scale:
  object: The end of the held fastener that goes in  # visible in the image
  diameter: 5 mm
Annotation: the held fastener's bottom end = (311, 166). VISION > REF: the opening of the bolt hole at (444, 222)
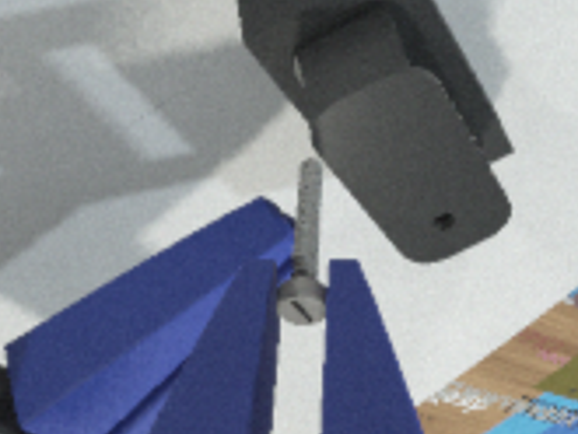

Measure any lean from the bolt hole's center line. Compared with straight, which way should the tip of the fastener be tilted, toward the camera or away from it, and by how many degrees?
Toward the camera, 5.1°

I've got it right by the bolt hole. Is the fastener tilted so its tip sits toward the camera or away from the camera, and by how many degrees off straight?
Tip away from the camera, 5.1°

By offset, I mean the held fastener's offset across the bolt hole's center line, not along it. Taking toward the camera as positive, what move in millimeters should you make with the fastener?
-32.4 mm

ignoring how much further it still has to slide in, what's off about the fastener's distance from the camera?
it's too close

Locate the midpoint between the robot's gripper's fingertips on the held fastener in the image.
(304, 290)

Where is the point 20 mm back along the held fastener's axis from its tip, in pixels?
(307, 235)

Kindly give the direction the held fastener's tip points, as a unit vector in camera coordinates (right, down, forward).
[0.00, -0.63, 0.78]

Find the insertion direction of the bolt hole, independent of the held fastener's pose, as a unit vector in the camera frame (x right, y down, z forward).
[-0.20, -0.65, 0.73]

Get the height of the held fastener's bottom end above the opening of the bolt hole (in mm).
1.5 mm

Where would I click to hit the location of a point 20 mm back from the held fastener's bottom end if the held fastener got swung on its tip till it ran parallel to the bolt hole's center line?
(328, 237)
